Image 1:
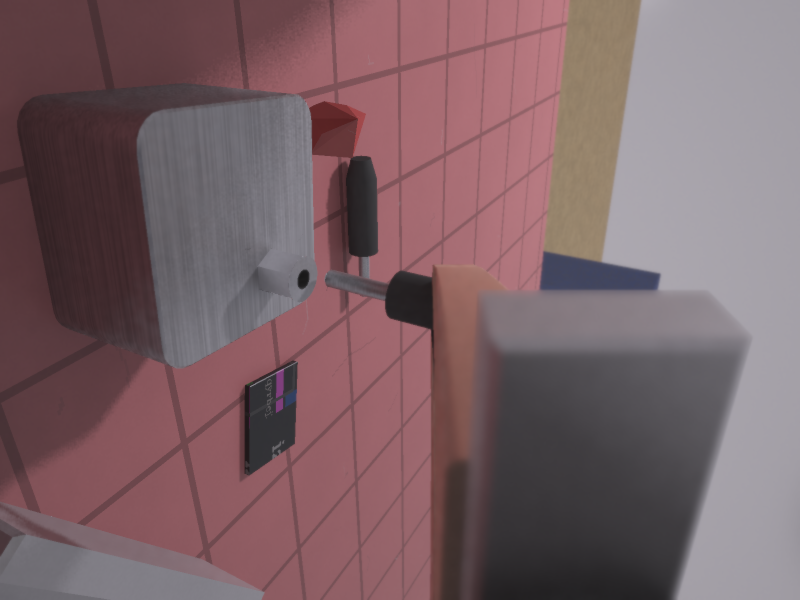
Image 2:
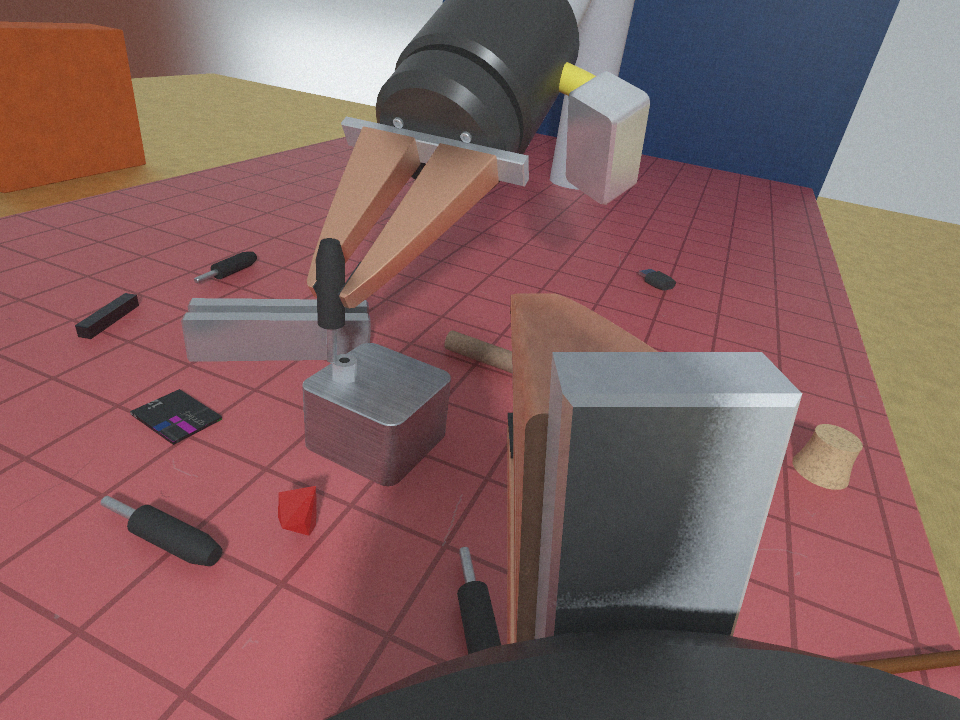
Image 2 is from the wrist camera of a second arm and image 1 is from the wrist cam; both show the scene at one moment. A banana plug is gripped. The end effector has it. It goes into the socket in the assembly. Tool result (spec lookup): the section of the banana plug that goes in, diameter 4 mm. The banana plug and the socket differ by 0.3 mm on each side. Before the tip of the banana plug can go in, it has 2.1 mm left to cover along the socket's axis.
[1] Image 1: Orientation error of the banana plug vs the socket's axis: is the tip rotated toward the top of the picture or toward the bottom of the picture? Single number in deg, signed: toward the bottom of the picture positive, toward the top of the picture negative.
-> 0

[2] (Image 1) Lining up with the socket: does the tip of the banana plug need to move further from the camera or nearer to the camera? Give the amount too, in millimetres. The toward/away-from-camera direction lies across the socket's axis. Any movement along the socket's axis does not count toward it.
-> 6 mm nearer

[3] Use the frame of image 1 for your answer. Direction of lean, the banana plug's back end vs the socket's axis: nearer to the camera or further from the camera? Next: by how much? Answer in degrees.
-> 0°

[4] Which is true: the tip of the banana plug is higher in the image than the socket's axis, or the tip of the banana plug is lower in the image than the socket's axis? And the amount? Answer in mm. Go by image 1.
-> 2 mm higher
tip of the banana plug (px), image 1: (328, 277)
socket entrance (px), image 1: (303, 279)
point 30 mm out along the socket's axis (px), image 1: (425, 310)
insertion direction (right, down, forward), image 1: [-0.88, -0.22, 0.43]
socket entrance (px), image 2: (344, 360)
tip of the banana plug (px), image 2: (332, 361)
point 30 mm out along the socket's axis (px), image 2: (344, 296)
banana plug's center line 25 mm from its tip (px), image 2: (331, 307)
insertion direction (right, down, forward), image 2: [-0.12, 0.85, 0.52]
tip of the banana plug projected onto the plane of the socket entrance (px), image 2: (332, 365)
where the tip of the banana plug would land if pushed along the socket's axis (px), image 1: (320, 275)
